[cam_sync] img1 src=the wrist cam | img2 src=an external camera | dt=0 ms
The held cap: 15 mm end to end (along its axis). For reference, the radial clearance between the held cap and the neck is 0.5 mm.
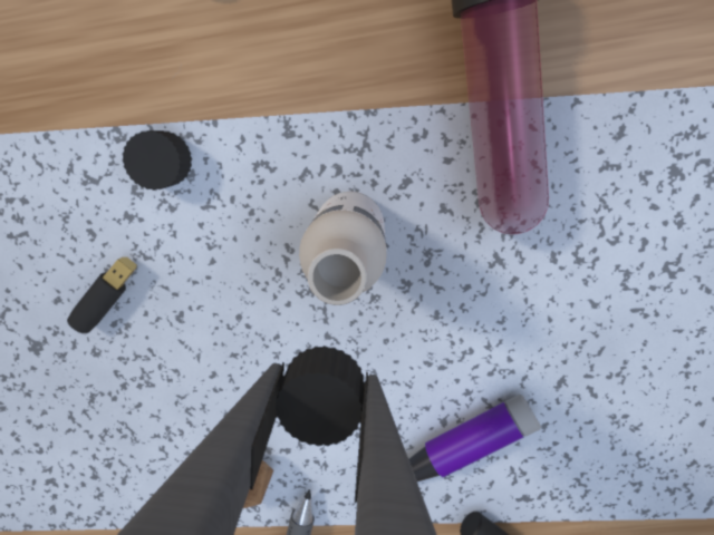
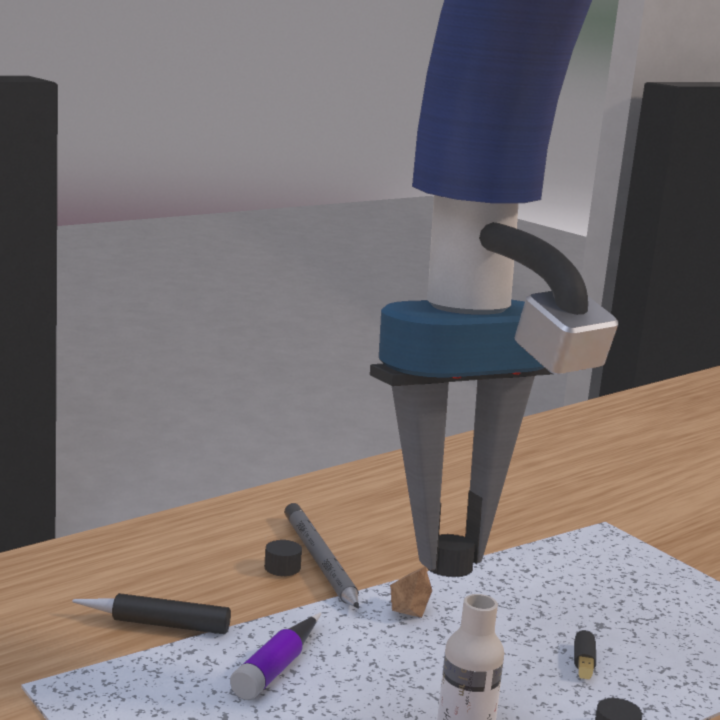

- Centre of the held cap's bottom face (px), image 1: (324,381)
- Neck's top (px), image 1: (336,277)
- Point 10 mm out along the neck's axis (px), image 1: (334,288)
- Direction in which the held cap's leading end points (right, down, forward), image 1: [0.07, -0.35, 0.93]
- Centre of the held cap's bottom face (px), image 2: (449,568)
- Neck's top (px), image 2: (480,601)
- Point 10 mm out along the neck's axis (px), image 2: (482,583)
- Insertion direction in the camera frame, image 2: [-0.08, 0.95, 0.30]
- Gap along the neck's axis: 2.7 mm
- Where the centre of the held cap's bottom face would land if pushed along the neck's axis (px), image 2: (449,573)
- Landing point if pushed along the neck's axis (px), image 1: (325,376)
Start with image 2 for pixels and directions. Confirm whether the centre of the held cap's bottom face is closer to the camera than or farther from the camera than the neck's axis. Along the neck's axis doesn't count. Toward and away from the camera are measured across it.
Farther
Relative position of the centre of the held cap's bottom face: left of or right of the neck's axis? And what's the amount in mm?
17.6 mm left
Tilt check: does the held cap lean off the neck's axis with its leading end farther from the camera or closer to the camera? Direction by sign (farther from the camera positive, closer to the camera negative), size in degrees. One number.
-5
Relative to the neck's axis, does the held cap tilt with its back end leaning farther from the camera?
Yes
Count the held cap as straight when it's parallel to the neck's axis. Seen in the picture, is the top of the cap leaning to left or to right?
left
